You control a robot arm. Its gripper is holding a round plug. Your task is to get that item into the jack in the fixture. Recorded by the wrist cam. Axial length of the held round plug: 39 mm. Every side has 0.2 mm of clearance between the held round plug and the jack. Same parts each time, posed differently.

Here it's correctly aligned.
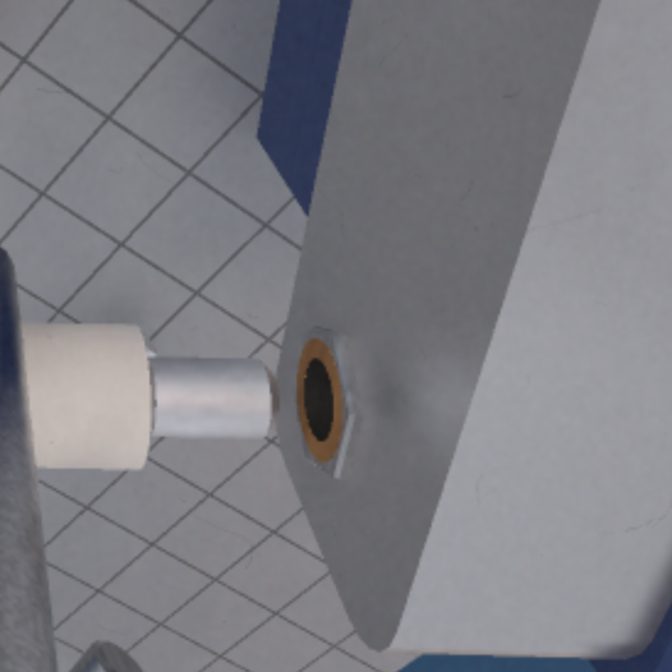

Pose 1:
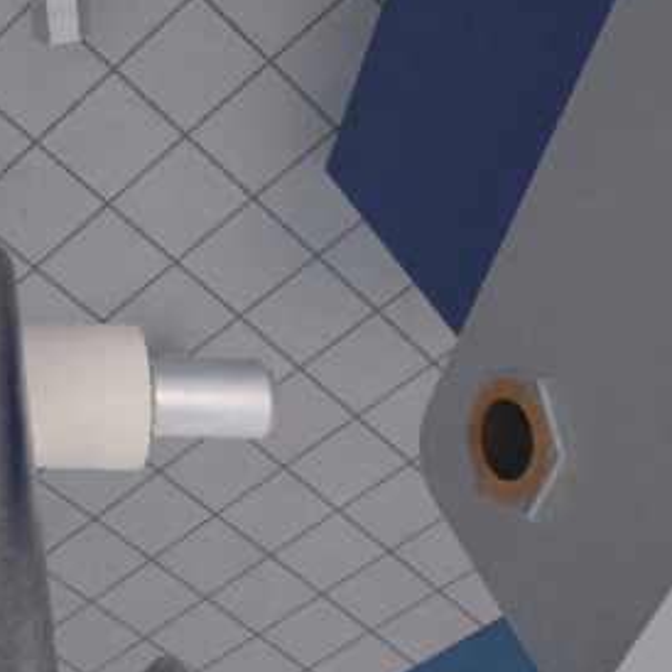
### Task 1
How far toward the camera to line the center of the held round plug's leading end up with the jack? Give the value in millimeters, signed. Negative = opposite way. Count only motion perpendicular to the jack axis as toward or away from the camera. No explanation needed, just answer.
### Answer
0
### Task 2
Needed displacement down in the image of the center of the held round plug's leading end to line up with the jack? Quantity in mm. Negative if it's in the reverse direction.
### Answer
2

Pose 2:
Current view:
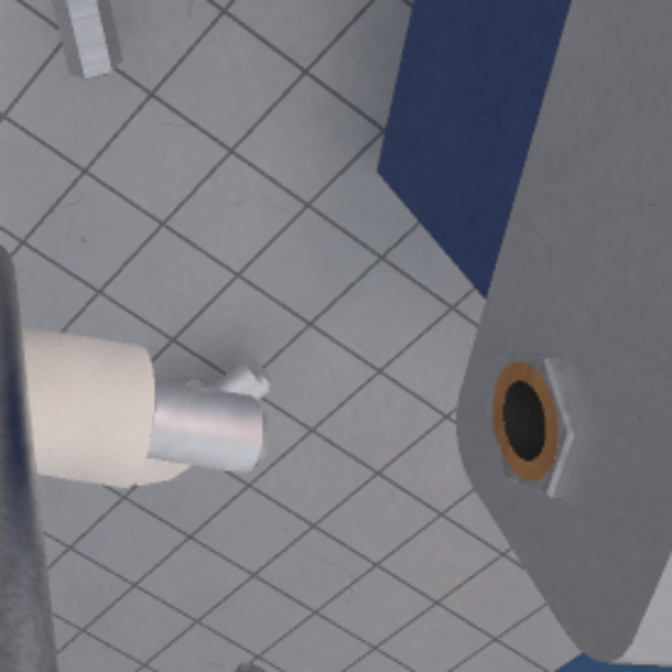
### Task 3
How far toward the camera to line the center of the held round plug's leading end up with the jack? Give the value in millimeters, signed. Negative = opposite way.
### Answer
-3
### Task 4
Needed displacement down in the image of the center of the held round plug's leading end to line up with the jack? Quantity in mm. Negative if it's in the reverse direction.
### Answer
-3

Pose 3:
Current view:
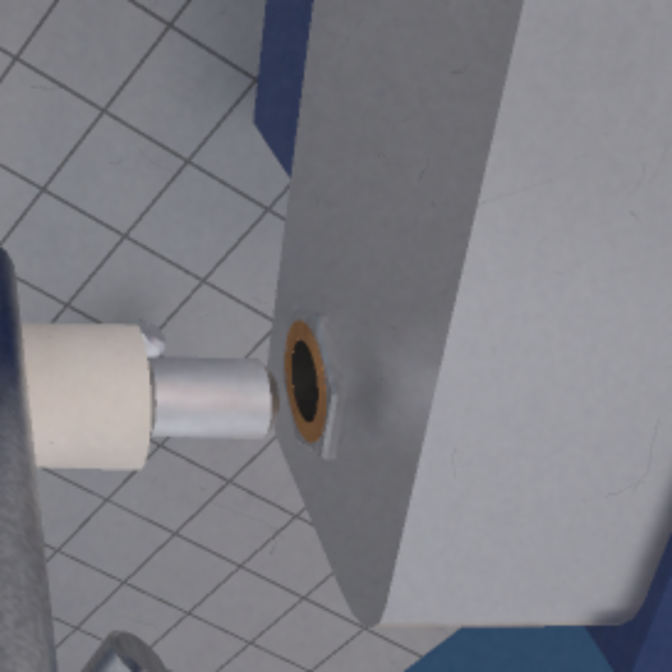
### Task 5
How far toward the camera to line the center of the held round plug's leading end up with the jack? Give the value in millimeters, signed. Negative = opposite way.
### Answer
-1
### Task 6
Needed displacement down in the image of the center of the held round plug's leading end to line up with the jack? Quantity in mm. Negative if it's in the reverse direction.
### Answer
-2
